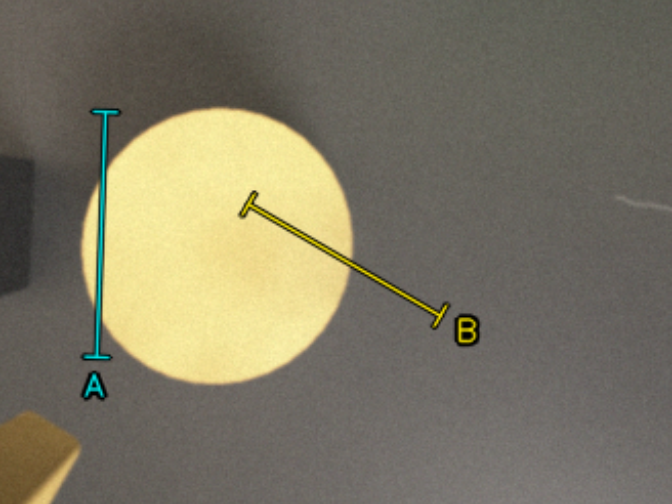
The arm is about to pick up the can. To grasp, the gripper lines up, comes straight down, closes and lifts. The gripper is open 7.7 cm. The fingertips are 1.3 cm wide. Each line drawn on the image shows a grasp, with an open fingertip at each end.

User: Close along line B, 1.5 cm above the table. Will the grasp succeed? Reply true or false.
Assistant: false
